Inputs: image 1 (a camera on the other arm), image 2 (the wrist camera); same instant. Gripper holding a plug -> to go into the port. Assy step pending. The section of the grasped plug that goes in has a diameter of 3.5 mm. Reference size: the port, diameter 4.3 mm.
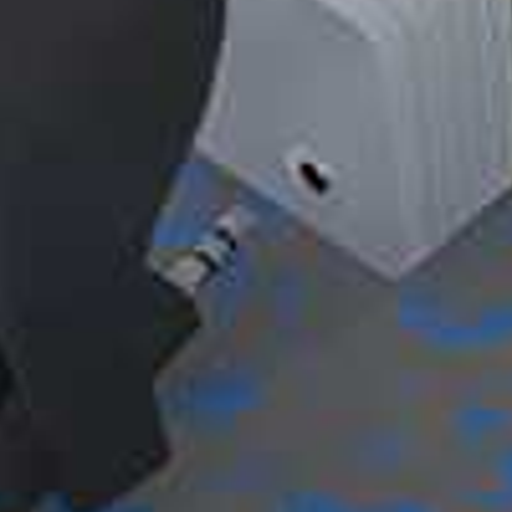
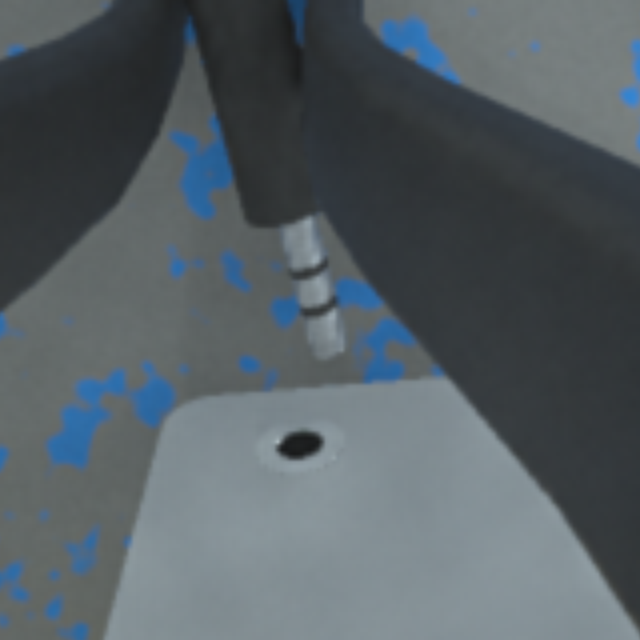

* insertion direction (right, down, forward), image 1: [0.66, -0.59, 0.48]
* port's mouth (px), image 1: [313, 177]
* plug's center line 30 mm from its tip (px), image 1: [65, 409]
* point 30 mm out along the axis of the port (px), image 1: [99, 347]
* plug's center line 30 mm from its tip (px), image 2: [245, 31]
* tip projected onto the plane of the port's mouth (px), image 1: [293, 178]
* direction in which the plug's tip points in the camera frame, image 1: [0.52, -0.65, 0.55]

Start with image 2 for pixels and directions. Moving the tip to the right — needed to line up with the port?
no

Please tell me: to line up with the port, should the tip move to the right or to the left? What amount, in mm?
left, 4 mm
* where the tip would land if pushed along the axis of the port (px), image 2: [338, 426]

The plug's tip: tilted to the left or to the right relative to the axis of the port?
right

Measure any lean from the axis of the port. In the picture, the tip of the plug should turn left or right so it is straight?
left
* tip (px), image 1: [247, 214]
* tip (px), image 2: [331, 351]
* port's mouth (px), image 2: [300, 445]

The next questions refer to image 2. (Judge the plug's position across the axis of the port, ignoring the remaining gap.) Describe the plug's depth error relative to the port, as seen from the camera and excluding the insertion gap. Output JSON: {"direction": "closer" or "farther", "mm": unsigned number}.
{"direction": "farther", "mm": 2}

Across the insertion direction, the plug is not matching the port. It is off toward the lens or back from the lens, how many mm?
Back from the lens, 2 mm.
